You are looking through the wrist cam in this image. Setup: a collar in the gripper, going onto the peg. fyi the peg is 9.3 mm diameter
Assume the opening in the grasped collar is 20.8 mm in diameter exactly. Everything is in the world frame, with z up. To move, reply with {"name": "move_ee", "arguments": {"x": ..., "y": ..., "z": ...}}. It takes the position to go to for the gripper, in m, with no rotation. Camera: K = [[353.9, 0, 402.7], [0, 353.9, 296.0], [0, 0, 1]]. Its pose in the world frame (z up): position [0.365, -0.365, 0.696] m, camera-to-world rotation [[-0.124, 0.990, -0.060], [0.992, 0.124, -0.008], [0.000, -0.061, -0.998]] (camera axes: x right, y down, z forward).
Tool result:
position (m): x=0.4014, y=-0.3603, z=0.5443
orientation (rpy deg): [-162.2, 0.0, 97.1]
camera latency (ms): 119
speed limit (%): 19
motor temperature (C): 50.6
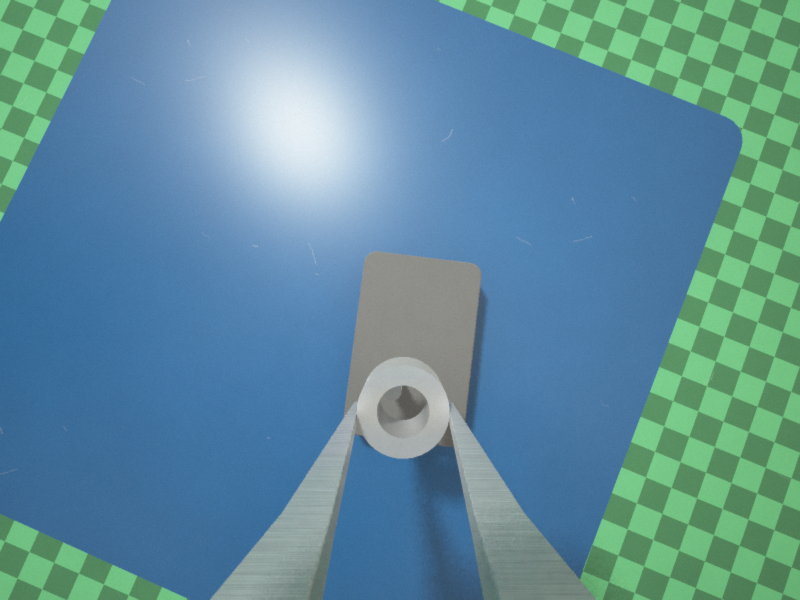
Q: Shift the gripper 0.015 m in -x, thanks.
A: {"name": "move_ee", "arguments": {"x": 0.3864, "y": -0.3603, "z": 0.5443}}
